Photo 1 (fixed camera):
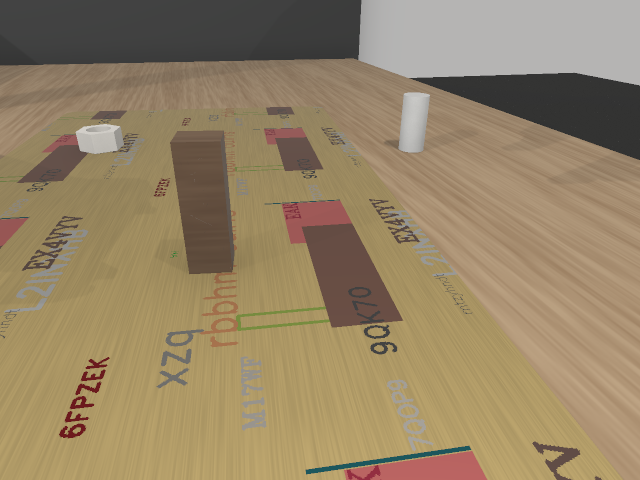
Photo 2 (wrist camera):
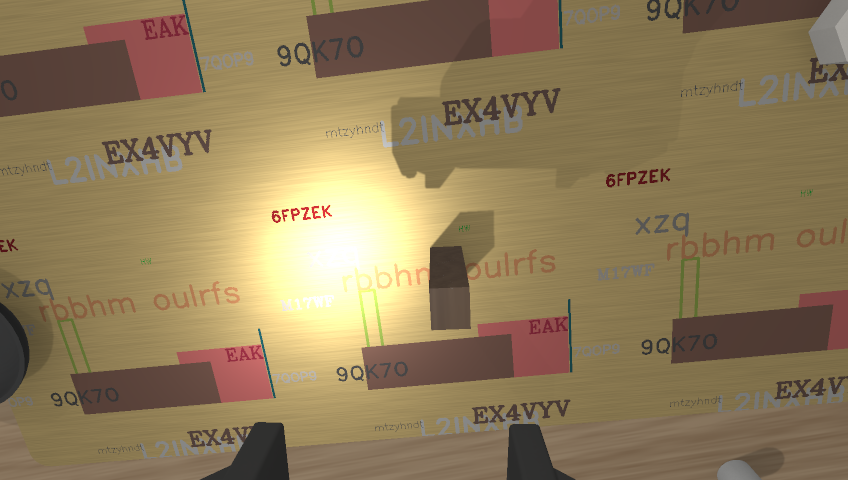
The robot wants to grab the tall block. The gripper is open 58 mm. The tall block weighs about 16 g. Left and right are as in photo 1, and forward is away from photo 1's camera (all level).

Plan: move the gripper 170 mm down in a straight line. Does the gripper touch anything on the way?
Yes.
